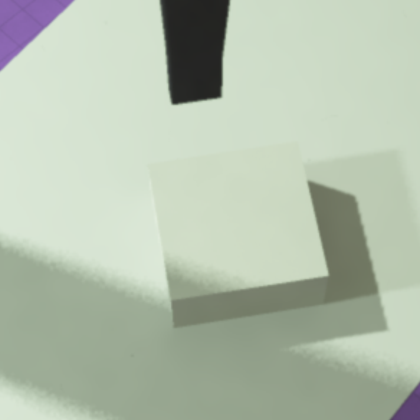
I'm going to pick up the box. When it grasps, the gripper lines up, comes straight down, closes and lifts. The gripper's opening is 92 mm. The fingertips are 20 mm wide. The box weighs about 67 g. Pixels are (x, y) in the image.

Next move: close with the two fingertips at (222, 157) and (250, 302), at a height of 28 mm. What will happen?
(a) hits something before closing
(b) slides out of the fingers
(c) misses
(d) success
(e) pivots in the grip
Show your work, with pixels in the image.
Way in: clear.
The fingers overlap it by 10 mm from their tips.
Width at the pads: 84 mm
Once gripped, the pads press on it head-on.
Weight: about 67 g
Center of mass: (235, 234), 1 mm horizontally from the middle of where it's gripped
The pads can hold that.
Answer: d
